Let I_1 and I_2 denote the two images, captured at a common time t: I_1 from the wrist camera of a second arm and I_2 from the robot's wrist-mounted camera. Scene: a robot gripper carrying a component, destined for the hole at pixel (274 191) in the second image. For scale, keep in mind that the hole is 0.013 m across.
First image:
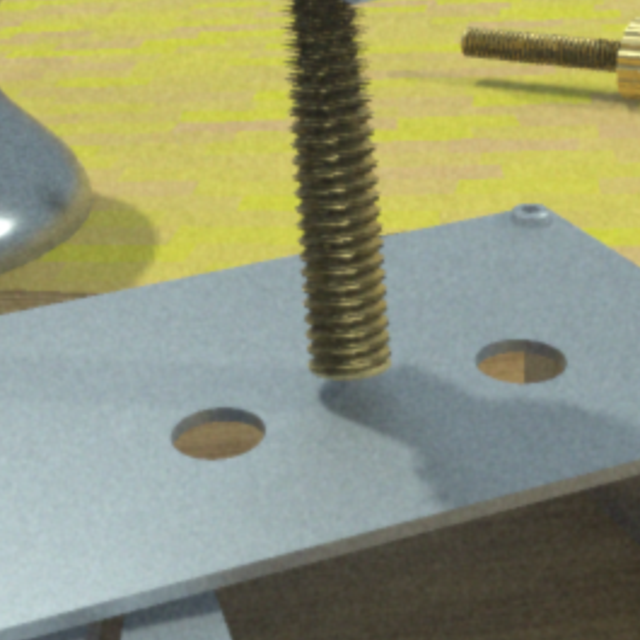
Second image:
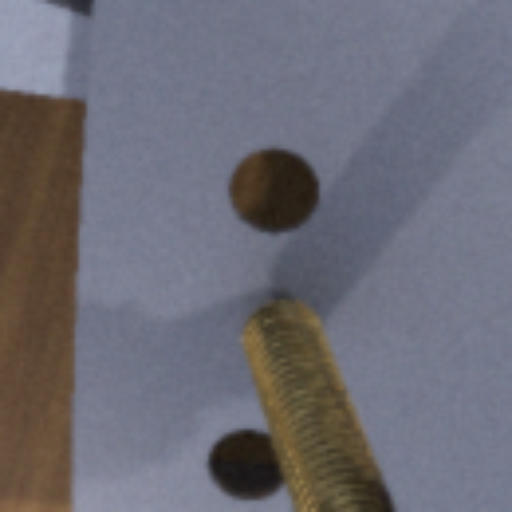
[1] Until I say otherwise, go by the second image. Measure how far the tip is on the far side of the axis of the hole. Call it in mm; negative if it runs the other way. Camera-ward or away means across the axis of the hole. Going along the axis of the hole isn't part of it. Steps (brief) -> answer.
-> The second image: tip at (281, 333), hole at (274, 191)
The first image: tip at (350, 368), hole at (218, 432)
Let g be the gap along the axis, d the offset away from the second image's camera, and s the offset to the right in the second image
s ≈ 2.6 mm
In the second image it looks 20.4 mm out along the axis: 0.36 g + 0.93 d - 0.02 s = 20.4
In the first image it looks 6.9 mm out along the axis: 0.85 g + 0.13 d + 0.52 s = 6.9
Solving: g = 3.4 mm, d = 20.7 mm
So: 20.7

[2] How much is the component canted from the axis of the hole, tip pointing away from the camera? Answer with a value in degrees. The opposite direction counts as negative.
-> -3

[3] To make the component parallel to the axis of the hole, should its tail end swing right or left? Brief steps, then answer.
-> Tip at (281, 333)
30 mm back along its center line: (322, 449)
If it were straight, that would be at (275, 437)
The difference has a component of 48.4 px right
At about 7.77 px/mm, that's 48.4 / 7.77 = 6.2 mm
Its tail end leans asin(6.2 / 30) = 12° that way, so its tip points left
So: left
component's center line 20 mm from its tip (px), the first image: (339, 227)
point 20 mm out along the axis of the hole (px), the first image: (204, 299)
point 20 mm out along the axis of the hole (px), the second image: (268, 246)
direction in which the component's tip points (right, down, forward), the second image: [-0.32, -0.46, 0.83]
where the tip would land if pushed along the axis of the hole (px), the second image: (281, 323)
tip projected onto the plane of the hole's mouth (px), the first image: (351, 389)
